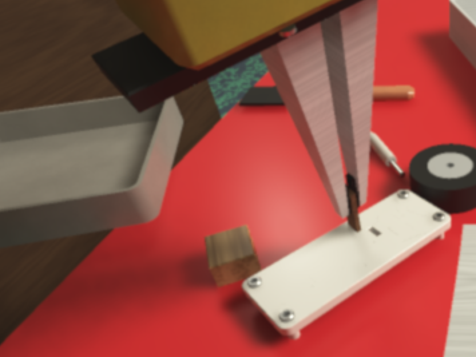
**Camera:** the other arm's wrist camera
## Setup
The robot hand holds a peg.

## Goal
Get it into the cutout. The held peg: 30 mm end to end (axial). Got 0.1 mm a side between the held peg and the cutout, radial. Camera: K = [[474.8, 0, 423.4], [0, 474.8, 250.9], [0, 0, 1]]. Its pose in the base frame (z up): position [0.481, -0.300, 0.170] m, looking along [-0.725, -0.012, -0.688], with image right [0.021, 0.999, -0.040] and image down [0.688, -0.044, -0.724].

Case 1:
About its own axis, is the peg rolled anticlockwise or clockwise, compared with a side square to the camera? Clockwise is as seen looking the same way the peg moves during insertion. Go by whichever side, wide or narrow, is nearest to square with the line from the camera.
anticlockwise

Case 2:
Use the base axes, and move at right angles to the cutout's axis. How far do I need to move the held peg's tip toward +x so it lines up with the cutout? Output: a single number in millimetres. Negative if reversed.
+3

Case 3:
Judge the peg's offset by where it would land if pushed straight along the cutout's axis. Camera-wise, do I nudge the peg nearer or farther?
nearer

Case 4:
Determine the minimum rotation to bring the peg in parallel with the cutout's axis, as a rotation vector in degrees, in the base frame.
[3, -15, 0]

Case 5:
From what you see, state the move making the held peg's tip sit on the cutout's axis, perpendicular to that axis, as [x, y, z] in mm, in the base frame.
[2.7, 10.0, 0.0]

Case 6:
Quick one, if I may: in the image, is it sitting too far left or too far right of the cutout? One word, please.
left

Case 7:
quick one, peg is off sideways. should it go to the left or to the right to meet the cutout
to the right

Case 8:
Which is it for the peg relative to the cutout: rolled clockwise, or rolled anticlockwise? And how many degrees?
Can't tell exactly from this view: probably between 28° clockwise and 5° anticlockwise. A closer look or another angle would help.

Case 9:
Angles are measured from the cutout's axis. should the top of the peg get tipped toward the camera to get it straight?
no

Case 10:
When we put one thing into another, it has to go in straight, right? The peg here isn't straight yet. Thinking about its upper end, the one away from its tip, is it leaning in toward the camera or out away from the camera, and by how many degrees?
In toward the camera, 15 degrees.

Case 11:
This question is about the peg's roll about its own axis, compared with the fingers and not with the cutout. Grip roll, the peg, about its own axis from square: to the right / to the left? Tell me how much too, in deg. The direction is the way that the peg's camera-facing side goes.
Can't tell exactly from this view: somewhere between 10° left and 23° right. I'd look again from closer, or from another side.

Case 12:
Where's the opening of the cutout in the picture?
[374, 231]

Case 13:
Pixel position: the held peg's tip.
[354, 227]

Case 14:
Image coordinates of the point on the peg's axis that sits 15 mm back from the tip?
[351, 209]

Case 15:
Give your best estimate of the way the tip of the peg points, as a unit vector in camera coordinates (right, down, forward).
[-0.02, 0.52, 0.85]

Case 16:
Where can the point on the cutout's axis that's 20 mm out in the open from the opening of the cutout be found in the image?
[369, 199]

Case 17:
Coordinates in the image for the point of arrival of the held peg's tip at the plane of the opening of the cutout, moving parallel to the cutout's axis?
[355, 228]

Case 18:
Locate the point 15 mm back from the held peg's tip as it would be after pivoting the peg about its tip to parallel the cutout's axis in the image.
[350, 203]
